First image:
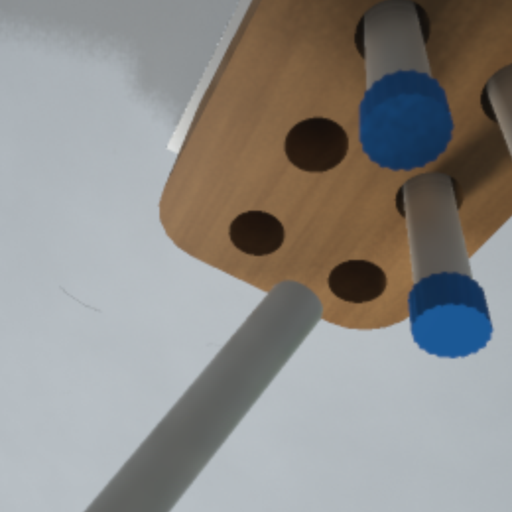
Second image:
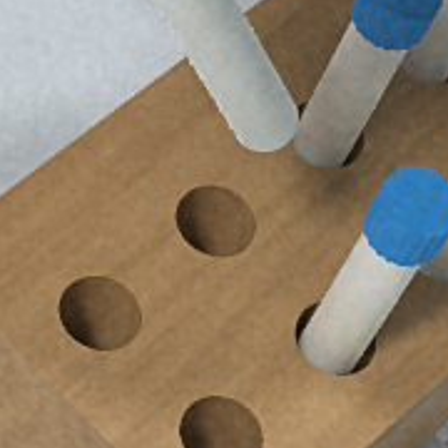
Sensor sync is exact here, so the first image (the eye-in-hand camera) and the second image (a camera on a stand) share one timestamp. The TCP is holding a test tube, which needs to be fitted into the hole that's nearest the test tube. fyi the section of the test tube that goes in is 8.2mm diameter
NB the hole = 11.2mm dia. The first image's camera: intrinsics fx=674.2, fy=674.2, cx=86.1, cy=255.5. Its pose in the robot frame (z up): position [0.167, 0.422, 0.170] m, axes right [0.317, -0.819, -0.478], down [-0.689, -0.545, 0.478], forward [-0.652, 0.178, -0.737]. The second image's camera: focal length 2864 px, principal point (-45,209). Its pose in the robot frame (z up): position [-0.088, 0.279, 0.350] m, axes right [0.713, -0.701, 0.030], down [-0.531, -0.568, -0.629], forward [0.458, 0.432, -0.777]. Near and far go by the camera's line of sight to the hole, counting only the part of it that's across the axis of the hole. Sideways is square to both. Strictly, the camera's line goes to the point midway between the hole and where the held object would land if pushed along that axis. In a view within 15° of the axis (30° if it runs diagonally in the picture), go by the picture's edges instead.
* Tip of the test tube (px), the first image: (300,298)
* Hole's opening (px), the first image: (316,145)
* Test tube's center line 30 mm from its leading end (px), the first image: (177,449)
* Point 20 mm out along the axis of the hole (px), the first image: (311,202)
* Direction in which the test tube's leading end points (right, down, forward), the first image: [0.66, -0.65, 0.37]
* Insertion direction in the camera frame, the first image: [0.30, -0.58, 0.76]
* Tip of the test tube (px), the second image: (268,125)
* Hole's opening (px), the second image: (215,221)
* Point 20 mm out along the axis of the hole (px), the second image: (254,144)
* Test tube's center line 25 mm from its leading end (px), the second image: (212,29)
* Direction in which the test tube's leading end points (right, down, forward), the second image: [0.35, 0.42, 0.84]
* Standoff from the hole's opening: 35 mm
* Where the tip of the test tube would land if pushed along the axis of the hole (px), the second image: (197,263)
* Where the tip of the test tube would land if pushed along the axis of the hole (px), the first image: (311,181)
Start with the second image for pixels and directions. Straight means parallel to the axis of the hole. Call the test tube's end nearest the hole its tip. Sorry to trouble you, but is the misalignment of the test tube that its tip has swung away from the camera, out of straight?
Yes
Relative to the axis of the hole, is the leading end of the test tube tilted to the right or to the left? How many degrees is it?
Right, 26°
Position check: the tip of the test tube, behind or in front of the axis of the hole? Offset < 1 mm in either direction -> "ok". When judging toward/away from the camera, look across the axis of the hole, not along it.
In front
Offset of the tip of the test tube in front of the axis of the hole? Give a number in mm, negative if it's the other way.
+7
